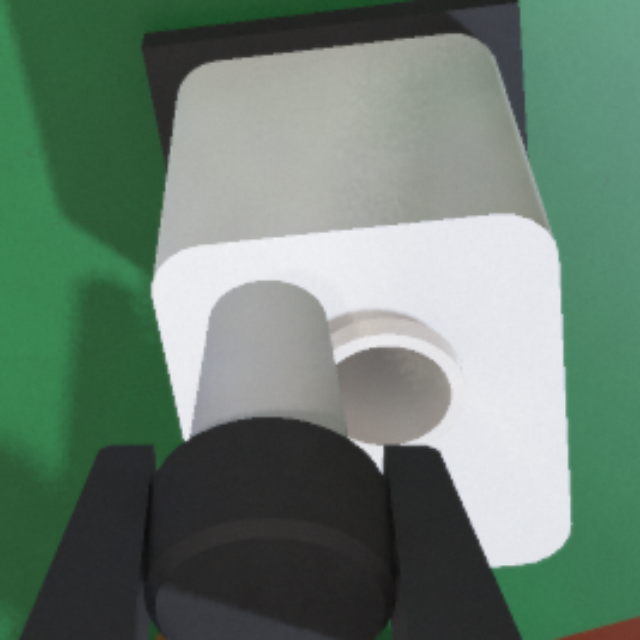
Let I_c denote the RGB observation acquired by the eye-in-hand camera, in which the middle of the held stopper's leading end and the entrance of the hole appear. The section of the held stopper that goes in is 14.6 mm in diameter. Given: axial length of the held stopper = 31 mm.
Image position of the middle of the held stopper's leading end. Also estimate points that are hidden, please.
(268, 324)
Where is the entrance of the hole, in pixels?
(385, 396)
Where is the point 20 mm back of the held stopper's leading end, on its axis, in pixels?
(269, 491)
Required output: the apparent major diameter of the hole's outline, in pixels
131
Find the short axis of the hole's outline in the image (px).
99
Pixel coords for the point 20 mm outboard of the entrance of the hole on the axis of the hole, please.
(401, 538)
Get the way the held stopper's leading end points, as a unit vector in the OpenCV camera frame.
[0.02, -0.52, 0.85]
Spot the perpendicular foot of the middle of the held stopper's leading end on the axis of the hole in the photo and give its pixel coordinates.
(393, 465)
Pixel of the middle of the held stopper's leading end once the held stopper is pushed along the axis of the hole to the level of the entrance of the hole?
(268, 261)
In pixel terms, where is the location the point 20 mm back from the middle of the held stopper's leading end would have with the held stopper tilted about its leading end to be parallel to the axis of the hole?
(267, 476)
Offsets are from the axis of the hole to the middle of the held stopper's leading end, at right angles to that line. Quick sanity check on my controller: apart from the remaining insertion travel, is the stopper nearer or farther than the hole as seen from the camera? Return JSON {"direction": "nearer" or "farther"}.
{"direction": "nearer"}
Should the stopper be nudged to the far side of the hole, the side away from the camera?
Yes
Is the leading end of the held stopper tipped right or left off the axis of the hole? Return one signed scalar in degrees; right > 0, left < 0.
0
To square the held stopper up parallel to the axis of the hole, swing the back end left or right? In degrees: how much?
0 degrees
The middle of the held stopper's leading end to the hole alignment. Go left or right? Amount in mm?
12.2 mm right
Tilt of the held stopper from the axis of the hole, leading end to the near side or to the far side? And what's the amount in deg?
5 degrees to the near side
